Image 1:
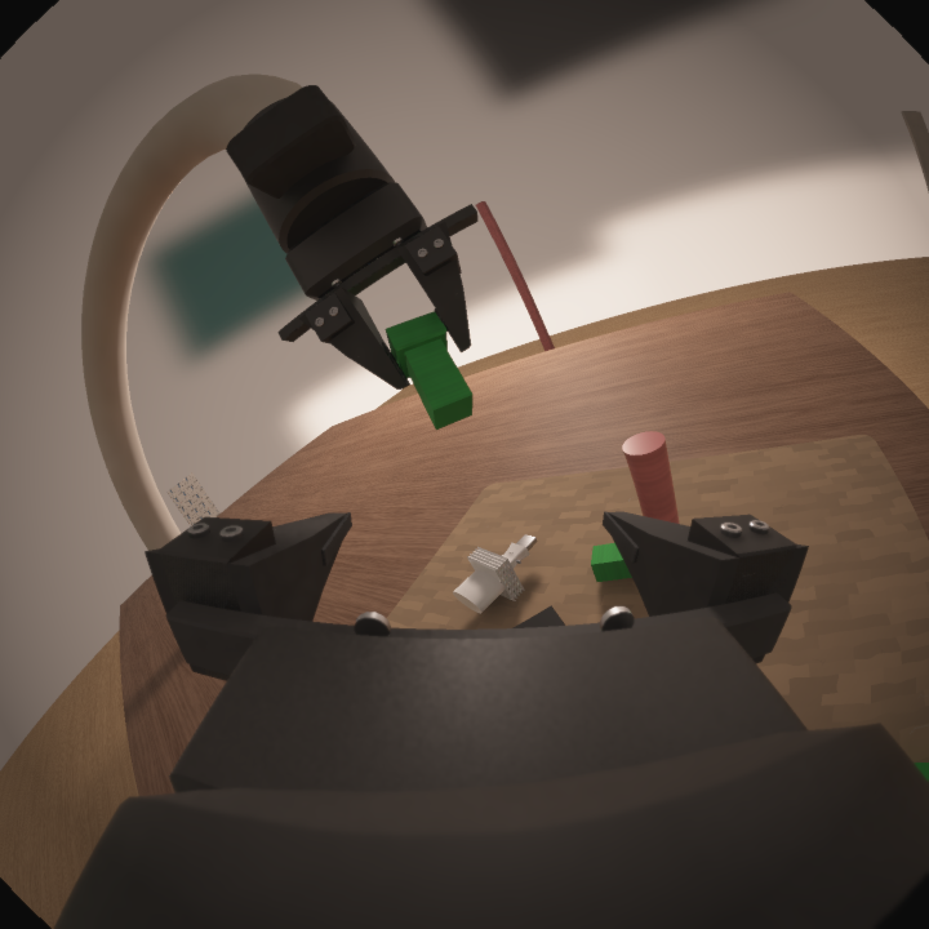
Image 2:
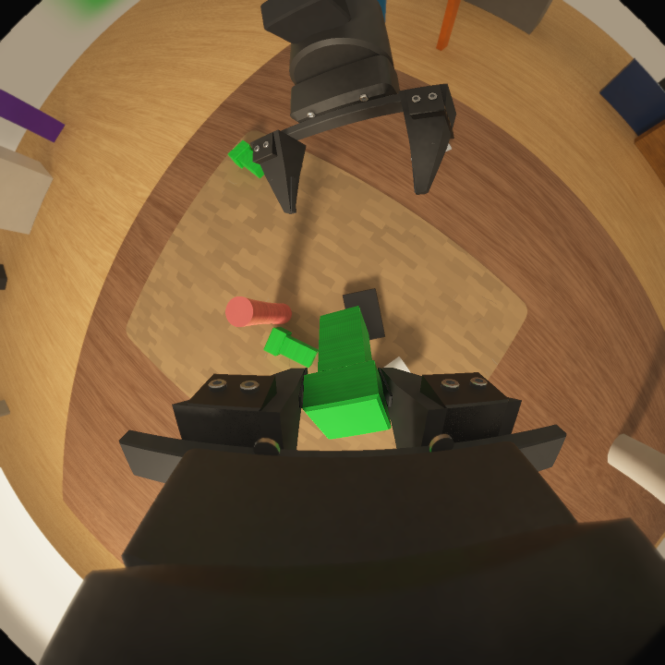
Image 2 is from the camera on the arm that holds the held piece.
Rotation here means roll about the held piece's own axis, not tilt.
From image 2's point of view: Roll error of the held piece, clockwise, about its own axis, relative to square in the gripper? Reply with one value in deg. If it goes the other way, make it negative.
-19
